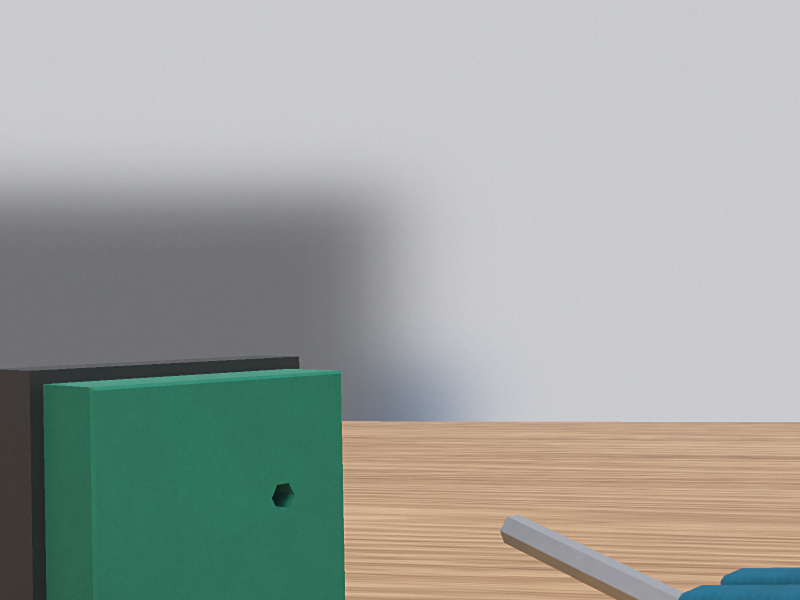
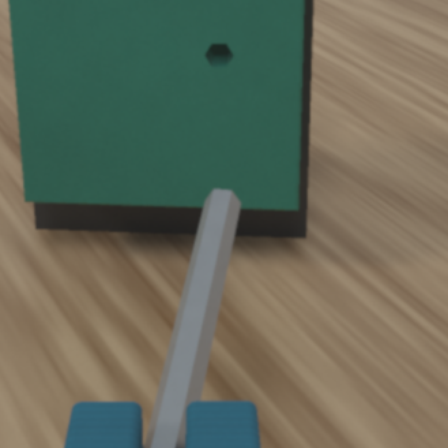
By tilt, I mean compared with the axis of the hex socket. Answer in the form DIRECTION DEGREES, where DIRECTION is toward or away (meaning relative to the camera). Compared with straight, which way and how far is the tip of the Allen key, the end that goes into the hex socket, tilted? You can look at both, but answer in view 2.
toward 12
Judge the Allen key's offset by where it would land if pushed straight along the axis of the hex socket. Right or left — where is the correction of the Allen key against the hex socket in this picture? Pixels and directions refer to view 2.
Left
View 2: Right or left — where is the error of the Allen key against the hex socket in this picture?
Right
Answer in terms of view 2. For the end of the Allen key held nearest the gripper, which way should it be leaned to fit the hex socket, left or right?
right
